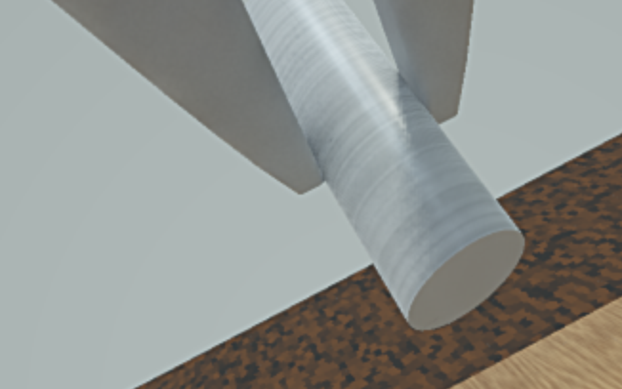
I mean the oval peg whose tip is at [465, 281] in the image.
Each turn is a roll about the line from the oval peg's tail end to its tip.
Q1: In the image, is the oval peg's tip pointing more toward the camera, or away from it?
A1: toward

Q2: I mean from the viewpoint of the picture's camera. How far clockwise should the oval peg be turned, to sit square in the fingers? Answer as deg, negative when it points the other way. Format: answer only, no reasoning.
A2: 18
